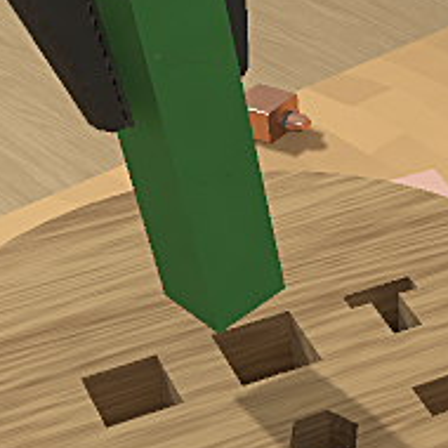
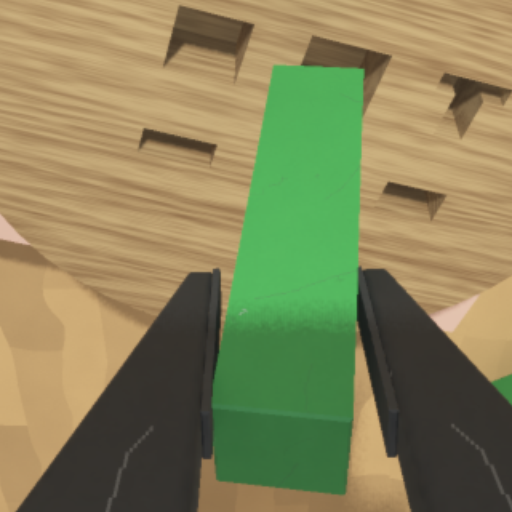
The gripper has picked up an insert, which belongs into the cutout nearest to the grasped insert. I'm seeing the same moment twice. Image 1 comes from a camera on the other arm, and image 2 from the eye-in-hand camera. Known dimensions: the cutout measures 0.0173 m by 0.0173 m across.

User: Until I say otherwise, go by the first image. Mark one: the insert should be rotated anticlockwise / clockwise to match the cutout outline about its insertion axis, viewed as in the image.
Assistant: clockwise
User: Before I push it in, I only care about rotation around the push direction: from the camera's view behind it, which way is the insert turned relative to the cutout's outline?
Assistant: Counterclockwise
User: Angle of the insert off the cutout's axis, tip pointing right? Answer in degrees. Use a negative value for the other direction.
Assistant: 6
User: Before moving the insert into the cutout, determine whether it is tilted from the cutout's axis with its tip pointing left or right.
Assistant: Right
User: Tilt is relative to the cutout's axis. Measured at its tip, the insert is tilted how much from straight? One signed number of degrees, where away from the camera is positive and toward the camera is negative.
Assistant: +2°
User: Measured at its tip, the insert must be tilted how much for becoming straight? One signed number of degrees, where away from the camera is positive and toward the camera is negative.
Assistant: -2°
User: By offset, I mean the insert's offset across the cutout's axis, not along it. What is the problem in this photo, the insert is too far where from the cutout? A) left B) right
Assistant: A
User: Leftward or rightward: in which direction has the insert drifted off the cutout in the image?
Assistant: Leftward
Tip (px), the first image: x=225, y=293
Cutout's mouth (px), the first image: x=266, y=347
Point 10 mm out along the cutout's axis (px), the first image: x=262, y=309
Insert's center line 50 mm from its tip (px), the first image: x=170, y=77
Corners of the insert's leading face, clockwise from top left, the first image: x=165, y=296, x=231, y=252, x=285, y=289, x=219, y=335
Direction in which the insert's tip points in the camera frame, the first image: [0.06, 0.67, 0.74]
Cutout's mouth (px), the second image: x=338, y=79
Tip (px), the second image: x=317, y=102
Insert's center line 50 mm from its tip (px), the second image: x=296, y=296
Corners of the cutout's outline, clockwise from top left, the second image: x=312, y=35, x=392, y=55, x=361, y=119, x=286, y=101
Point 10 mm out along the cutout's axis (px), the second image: x=341, y=107
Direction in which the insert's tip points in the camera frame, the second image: [0.14, -0.62, 0.77]
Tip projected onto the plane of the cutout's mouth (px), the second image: x=313, y=61
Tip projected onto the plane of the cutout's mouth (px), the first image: x=231, y=348
